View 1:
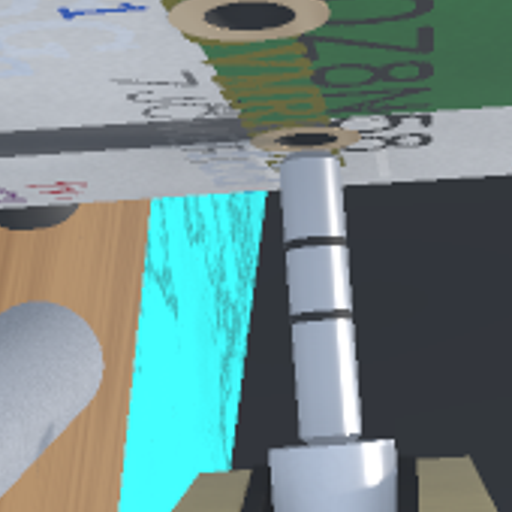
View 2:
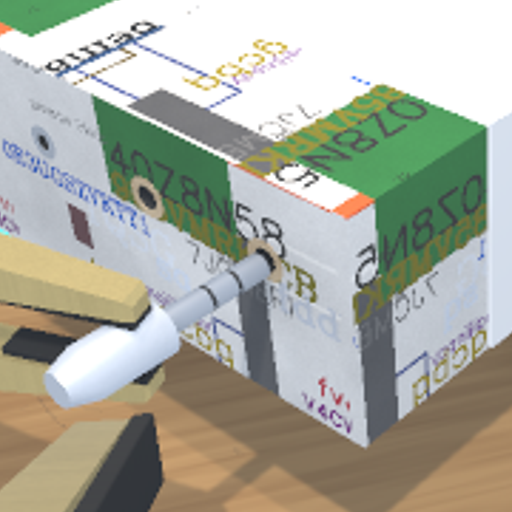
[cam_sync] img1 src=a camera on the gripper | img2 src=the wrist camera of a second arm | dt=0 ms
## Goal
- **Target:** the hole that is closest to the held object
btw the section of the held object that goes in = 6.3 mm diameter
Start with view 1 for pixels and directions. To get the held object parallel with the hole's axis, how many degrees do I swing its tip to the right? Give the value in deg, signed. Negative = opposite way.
1
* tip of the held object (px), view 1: (308, 154)
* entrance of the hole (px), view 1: (306, 139)
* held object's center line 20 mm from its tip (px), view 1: (324, 347)
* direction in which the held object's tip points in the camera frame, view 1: [-0.08, -1.00, 0.05]
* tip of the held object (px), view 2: (262, 263)
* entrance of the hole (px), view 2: (265, 260)
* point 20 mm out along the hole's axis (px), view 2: (198, 303)
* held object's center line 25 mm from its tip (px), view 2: (177, 316)
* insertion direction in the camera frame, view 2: [0.63, -0.48, 0.62]
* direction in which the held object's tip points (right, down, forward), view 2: [0.63, -0.46, 0.63]
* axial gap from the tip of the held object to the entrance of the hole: 0.1 cm
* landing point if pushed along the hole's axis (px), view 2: (267, 261)
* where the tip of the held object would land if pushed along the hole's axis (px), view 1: (308, 141)
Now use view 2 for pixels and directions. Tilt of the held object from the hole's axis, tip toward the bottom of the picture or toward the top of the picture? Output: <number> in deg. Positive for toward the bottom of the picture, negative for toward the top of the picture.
1
